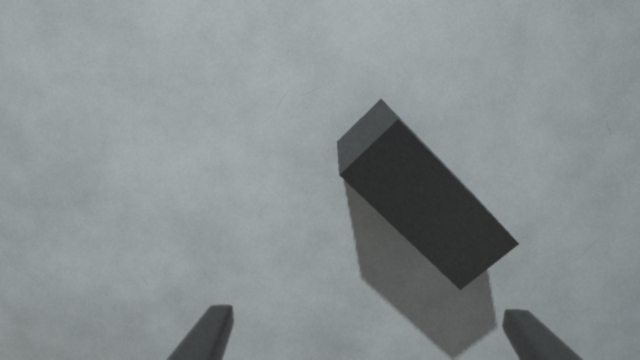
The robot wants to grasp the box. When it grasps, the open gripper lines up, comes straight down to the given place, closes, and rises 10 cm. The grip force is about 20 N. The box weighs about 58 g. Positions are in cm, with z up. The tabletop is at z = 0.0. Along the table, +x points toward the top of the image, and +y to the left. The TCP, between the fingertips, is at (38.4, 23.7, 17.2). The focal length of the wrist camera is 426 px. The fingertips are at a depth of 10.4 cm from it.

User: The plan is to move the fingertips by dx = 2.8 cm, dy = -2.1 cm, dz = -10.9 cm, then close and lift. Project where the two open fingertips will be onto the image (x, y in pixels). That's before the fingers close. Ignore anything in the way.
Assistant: (323, 121) and (465, 122)

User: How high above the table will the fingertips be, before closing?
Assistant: 6.4 cm

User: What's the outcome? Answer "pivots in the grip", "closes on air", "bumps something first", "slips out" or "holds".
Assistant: slips out

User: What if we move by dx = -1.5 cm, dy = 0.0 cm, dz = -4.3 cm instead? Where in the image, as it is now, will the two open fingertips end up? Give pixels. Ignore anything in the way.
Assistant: (262, 275) and (449, 278)

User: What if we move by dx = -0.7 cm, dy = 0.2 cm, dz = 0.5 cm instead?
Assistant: (223, 353) and (499, 358)
